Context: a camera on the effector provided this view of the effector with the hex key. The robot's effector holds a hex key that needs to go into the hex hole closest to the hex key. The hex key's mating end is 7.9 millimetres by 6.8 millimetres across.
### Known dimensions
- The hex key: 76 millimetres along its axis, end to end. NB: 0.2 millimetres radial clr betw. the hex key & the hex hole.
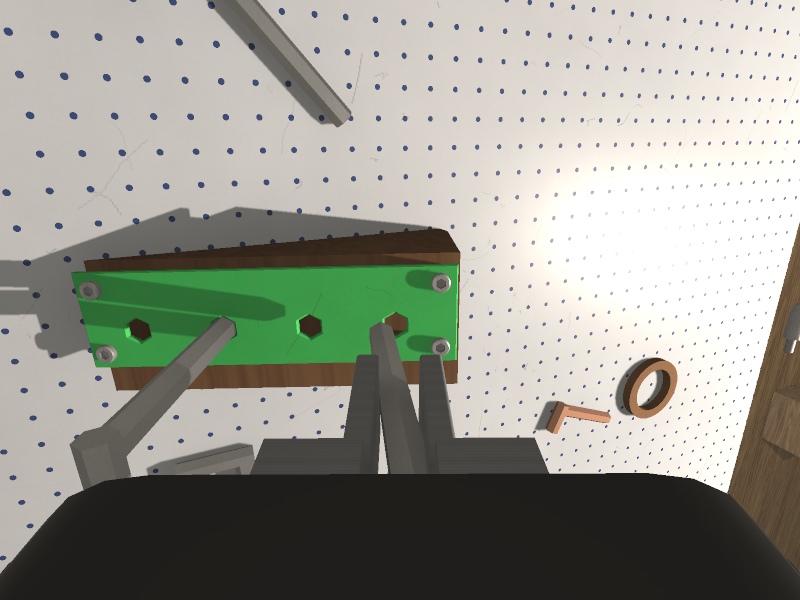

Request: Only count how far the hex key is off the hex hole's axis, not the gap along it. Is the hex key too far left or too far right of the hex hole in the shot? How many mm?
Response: Left, 4.5 mm

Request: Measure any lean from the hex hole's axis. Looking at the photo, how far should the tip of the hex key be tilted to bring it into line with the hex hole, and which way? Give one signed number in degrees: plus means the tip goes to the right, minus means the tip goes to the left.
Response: 7°

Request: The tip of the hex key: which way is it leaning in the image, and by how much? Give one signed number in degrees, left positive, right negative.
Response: 7°

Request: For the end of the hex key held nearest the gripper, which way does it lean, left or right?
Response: right
